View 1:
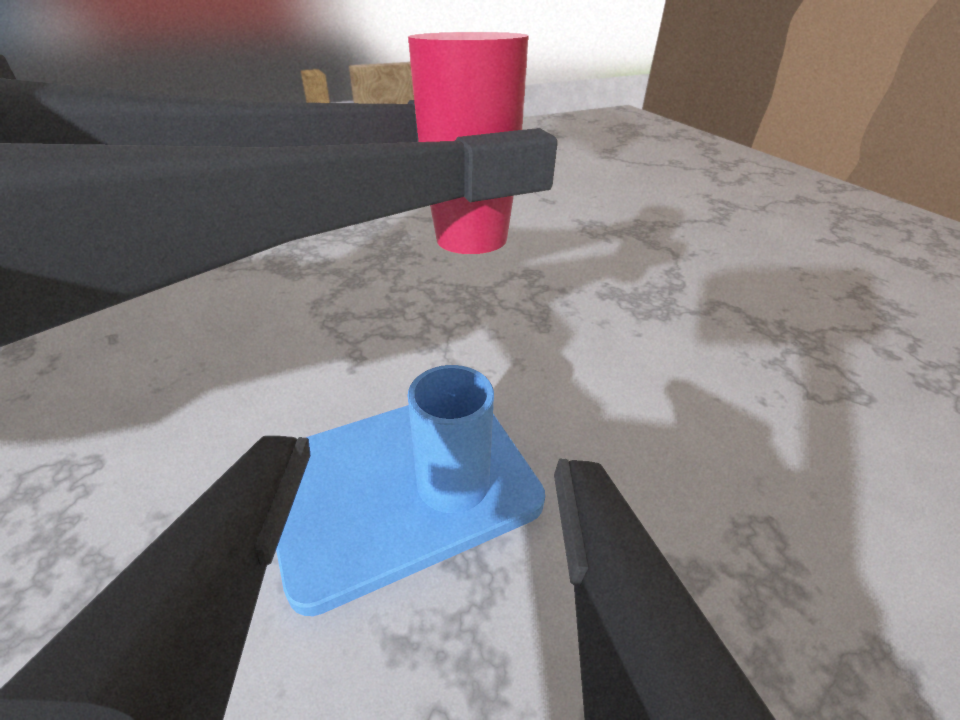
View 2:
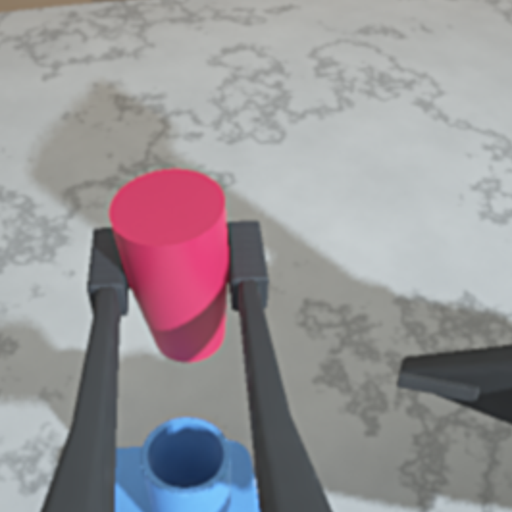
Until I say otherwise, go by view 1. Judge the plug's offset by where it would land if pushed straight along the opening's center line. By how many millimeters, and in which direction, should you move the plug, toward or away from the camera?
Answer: 1.6 mm away from the camera
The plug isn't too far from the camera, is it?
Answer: No, it isn't.
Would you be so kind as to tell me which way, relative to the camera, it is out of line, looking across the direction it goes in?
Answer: Toward the camera
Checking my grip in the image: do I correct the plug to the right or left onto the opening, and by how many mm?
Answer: Left, 6.1 mm
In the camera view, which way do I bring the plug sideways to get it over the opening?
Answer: To the left
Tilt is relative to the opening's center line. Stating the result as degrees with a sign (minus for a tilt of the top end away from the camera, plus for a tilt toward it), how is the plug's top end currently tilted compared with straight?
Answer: -3°
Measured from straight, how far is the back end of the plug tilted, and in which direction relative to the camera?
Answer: 3°, away from the camera
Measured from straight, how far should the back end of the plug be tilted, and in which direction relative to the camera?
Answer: 3°, toward the camera
